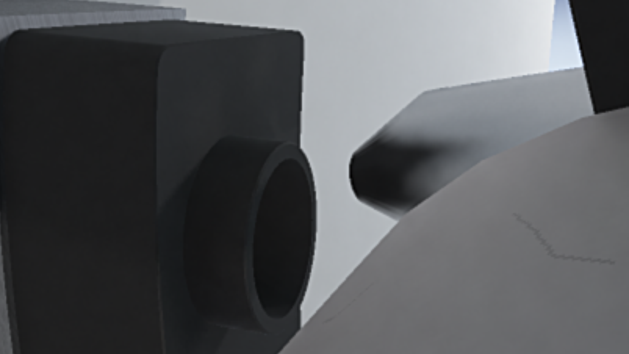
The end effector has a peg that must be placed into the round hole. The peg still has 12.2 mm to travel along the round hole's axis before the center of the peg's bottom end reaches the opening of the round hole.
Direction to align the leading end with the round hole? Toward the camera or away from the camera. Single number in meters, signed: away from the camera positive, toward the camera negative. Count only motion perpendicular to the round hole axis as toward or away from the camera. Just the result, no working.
-0.010
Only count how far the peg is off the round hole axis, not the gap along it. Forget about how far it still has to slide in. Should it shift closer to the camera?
Yes
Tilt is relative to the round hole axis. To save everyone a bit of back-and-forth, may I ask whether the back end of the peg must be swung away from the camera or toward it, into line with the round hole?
Away
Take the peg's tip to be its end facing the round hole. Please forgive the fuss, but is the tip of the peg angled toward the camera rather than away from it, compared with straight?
No
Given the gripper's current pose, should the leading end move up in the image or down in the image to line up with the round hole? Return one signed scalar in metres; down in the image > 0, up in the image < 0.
0.014
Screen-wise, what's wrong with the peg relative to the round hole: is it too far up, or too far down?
It's too far up on the screen.
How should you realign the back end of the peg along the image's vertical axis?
Tilt it down
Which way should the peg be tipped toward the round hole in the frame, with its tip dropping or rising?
rising
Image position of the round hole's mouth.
(284,239)
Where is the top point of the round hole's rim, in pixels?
(293,158)
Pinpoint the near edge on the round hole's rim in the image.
(253,238)
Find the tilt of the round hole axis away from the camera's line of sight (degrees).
68.4
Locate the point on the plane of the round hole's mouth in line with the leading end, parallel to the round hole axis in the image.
(308,169)
